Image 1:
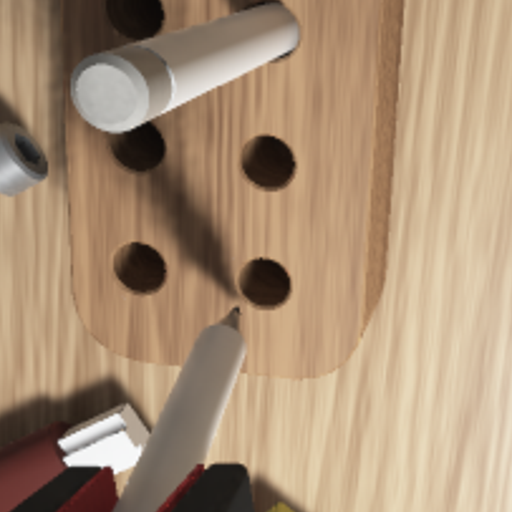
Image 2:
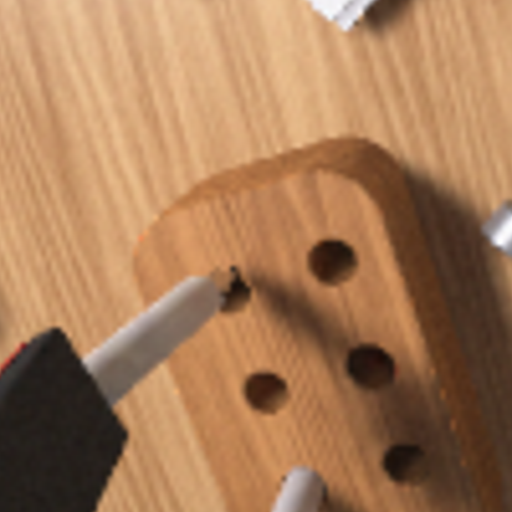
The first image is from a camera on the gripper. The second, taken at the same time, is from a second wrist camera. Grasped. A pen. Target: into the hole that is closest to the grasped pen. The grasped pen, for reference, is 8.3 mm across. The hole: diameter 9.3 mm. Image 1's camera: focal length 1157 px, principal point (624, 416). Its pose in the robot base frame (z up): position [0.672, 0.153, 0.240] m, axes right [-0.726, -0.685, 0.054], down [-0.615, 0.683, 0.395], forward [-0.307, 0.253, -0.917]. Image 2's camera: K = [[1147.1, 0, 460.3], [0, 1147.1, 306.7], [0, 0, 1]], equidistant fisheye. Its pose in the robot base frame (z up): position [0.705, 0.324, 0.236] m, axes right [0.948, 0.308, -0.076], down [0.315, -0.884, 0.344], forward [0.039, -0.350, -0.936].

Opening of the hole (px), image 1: (263, 283)
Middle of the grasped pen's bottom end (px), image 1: (237, 308)
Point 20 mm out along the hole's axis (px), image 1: (236, 317)
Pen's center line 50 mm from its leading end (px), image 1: (183, 433)
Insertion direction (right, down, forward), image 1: [-0.05, -0.39, 0.92]
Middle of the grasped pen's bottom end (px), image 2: (236, 267)
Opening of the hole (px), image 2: (227, 293)
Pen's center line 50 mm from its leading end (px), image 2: (121, 363)
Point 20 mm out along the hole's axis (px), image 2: (198, 330)
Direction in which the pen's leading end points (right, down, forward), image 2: [0.18, -0.32, 0.93]
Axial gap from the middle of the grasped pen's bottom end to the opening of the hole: 1.6 mm
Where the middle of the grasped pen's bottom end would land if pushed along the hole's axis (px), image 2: (238, 265)
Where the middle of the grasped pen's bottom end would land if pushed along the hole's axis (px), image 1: (239, 305)

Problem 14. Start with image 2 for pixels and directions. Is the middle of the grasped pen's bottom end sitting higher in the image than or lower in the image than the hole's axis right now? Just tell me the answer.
Higher

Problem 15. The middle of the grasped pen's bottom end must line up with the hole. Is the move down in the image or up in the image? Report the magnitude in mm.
Down, 5.8 mm

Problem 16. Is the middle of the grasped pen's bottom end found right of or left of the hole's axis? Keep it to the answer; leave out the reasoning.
Right

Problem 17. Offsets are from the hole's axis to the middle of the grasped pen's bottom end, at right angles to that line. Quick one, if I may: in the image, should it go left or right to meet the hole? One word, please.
left
